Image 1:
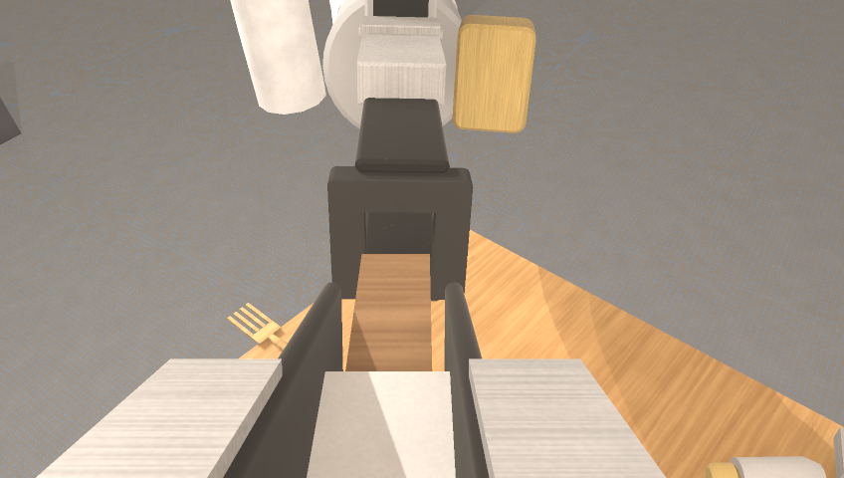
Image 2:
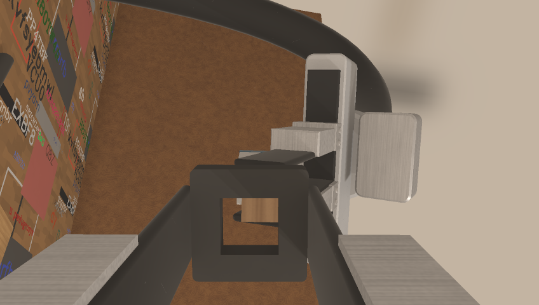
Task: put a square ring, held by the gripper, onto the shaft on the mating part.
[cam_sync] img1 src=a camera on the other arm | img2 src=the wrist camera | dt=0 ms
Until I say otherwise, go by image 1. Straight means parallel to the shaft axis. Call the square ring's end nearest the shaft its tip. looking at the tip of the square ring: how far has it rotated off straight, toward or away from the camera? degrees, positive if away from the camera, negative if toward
-3°

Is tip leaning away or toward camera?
toward

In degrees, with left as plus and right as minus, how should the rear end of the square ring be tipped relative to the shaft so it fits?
-2°

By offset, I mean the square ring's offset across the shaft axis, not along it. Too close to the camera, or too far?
Too far.
